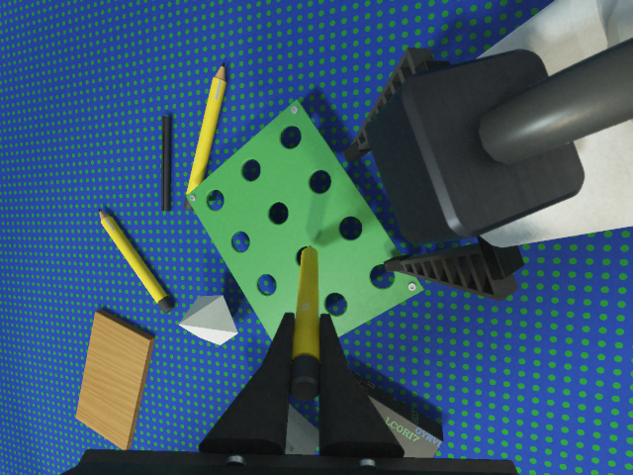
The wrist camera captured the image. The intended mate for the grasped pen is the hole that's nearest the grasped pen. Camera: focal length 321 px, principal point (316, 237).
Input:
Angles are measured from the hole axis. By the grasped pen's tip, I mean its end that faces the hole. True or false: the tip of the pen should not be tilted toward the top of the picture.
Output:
True
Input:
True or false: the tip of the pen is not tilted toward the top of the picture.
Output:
False
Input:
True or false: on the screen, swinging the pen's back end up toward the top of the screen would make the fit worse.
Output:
False
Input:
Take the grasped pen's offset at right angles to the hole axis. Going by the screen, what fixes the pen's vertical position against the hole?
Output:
Bring it lower
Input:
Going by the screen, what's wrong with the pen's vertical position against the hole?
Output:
It's high
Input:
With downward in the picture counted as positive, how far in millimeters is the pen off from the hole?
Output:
-6.8 mm
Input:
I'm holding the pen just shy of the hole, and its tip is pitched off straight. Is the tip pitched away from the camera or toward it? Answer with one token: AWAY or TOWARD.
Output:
AWAY
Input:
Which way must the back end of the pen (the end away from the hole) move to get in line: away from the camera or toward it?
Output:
Away from the camera
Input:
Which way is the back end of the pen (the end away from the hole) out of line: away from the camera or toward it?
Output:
Toward it
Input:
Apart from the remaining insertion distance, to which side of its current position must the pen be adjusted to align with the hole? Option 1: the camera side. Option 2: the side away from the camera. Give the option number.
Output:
2
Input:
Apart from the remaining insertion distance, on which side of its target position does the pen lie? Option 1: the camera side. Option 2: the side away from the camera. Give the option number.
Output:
1
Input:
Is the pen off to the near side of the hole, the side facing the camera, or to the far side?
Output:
near
